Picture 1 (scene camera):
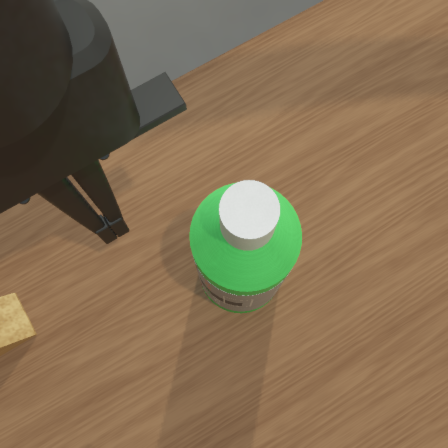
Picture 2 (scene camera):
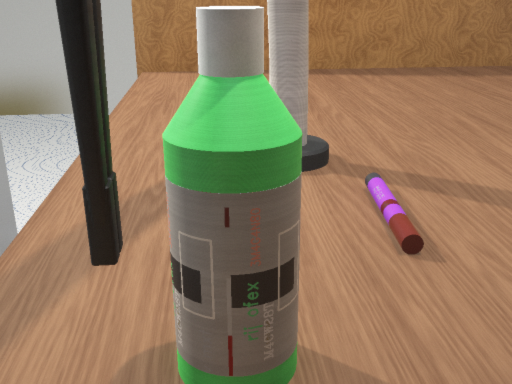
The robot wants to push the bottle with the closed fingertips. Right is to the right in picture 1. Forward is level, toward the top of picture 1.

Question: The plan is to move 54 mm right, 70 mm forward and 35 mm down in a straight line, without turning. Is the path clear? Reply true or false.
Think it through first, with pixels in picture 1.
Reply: Path of the gripper's tip: (115, 232) to (207, 146)
Height above the table: 96 mm to 61 mm
Nothing is in the way.
Answer: true
